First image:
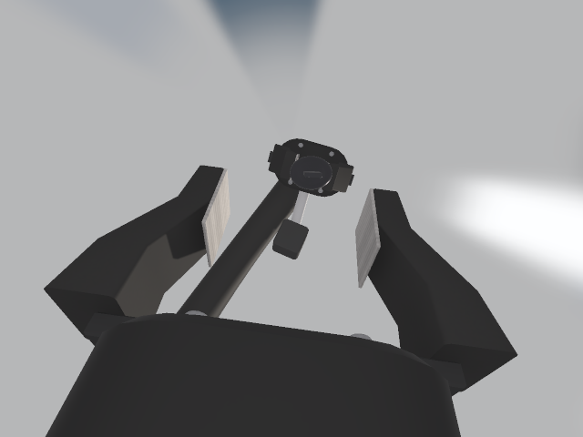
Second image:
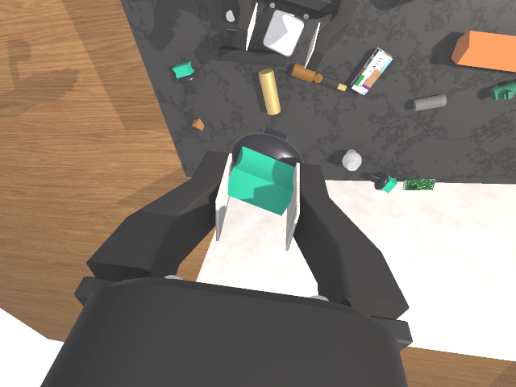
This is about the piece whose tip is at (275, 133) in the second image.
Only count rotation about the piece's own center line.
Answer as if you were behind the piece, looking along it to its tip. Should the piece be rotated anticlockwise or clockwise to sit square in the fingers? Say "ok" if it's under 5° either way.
anticlockwise

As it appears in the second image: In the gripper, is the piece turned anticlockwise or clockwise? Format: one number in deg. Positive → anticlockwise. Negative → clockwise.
-14

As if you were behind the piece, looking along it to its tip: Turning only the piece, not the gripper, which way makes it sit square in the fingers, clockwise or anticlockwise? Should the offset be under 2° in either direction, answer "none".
anticlockwise
